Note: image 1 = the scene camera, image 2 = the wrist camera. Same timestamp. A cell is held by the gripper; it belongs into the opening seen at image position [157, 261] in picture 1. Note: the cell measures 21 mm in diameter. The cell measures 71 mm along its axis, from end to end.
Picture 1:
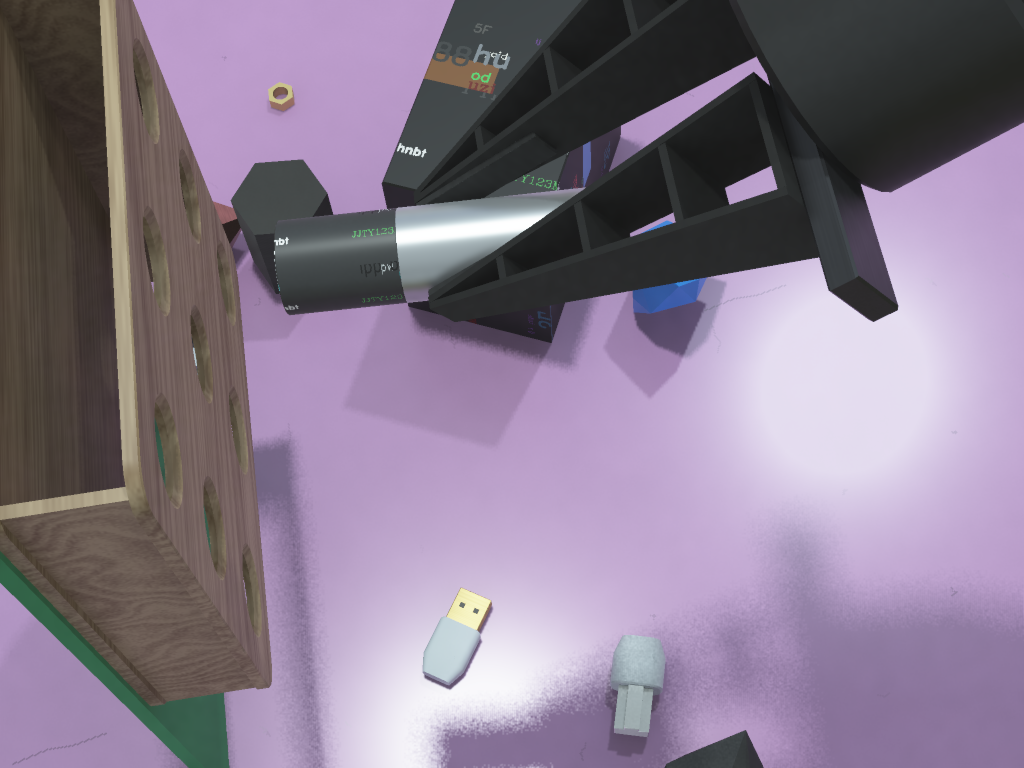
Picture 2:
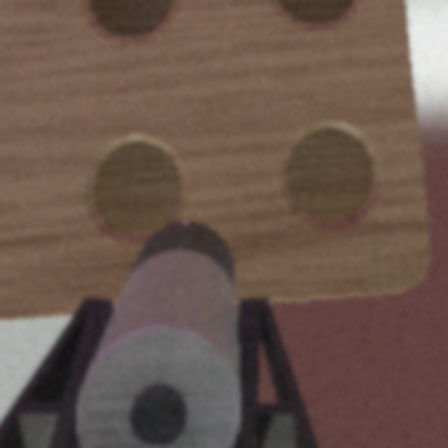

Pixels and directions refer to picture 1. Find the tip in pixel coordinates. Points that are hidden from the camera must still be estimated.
x=283, y=268

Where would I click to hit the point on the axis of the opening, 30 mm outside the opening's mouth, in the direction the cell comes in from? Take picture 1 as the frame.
x=285, y=241

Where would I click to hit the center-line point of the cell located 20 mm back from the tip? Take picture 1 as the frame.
x=372, y=258

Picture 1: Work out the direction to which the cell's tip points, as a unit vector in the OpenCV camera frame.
[-0.99, 0.10, 0.04]

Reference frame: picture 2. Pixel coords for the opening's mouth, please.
x=135, y=189

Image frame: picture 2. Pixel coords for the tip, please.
x=184, y=273

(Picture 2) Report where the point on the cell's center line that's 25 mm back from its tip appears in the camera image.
x=178, y=308

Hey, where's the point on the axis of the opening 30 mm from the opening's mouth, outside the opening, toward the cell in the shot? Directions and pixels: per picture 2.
x=110, y=207

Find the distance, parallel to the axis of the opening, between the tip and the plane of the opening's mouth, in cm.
3.1 cm

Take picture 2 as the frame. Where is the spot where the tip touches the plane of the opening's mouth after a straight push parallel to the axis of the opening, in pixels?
x=200, y=244

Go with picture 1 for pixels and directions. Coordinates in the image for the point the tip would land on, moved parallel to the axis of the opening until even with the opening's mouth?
x=145, y=289

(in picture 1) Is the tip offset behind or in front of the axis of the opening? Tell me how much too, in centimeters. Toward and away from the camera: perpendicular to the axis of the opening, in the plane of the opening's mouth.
In front, 2.0 cm

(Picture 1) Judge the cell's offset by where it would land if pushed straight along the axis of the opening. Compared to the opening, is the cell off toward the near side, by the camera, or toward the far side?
Toward the near side, 20 mm.

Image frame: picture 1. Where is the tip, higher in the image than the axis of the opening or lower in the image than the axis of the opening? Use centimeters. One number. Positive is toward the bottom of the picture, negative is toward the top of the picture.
0.6

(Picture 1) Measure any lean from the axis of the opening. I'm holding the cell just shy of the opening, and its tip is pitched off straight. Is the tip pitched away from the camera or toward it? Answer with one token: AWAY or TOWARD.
AWAY

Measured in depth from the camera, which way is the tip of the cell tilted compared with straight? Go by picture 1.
Away from the camera

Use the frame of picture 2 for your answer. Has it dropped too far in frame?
Yes
